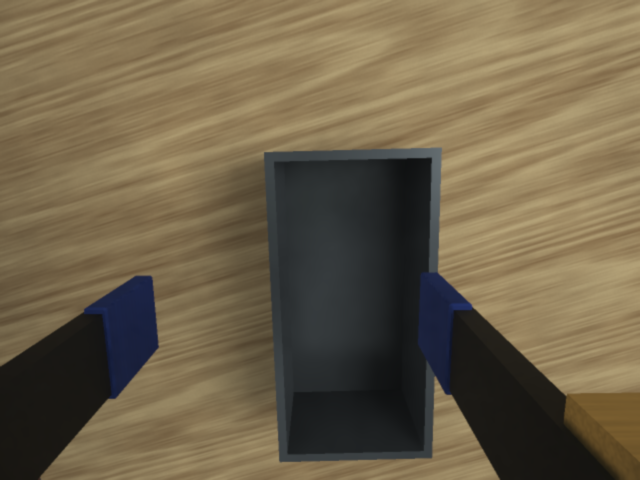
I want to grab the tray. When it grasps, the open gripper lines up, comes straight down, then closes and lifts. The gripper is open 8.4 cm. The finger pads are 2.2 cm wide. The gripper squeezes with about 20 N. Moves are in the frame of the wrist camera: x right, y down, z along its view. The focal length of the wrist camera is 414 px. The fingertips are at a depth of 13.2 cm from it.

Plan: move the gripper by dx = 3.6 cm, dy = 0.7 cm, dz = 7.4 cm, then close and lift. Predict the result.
A finger hits the tray on the way in.

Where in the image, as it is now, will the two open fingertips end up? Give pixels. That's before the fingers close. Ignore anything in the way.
(286, 300) and (454, 298)

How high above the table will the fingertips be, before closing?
3.4 cm
